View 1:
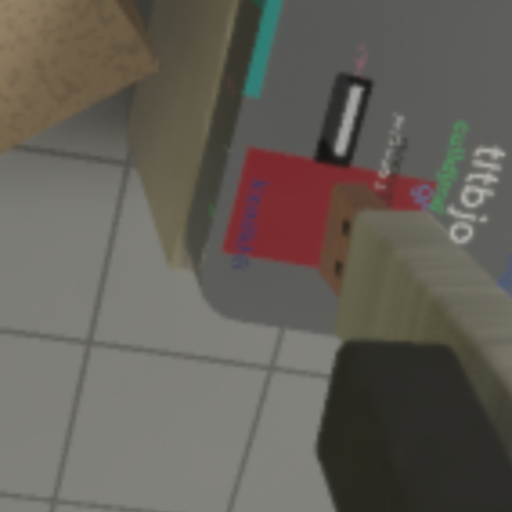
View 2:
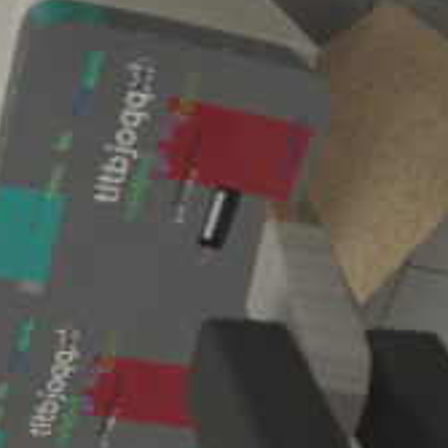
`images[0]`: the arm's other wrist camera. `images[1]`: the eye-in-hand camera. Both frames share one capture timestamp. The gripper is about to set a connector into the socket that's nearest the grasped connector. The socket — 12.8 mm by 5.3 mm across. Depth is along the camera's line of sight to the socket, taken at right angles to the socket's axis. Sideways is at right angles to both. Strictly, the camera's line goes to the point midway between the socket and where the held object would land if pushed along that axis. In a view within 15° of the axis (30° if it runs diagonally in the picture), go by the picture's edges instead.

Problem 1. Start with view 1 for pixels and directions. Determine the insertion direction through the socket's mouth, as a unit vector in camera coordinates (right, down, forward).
[-0.03, -0.54, 0.84]
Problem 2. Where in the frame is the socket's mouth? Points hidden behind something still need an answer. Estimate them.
(343, 121)
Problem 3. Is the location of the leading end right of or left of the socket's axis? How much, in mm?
Left, 4.1 mm
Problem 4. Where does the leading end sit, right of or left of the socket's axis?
Left
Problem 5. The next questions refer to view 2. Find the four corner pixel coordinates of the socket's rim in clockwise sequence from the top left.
(216, 185), (243, 190), (222, 250), (196, 245)
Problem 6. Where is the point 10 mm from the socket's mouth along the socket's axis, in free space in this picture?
(232, 245)
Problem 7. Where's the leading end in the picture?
(274, 231)
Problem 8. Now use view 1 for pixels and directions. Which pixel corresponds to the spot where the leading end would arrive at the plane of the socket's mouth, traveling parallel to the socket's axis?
(308, 173)
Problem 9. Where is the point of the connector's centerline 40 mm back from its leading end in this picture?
(485, 399)
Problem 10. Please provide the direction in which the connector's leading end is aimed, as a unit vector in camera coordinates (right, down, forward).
[-0.16, -0.55, 0.82]
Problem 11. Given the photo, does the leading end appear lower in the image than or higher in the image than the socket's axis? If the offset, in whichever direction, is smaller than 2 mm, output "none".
Lower
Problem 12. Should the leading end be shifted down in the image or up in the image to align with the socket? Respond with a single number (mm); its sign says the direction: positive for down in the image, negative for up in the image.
-7.5
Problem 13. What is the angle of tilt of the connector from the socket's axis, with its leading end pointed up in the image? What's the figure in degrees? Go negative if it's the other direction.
1
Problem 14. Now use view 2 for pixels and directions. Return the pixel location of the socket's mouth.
(219, 218)
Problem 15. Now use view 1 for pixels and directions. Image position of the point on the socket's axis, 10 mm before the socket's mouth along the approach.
(363, 147)
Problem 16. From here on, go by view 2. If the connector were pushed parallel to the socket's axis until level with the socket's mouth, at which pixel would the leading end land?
(246, 182)
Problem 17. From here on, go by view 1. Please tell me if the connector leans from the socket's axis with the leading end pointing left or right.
Left
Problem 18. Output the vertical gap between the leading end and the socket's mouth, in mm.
18.3 mm
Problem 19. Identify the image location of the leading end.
(341, 228)
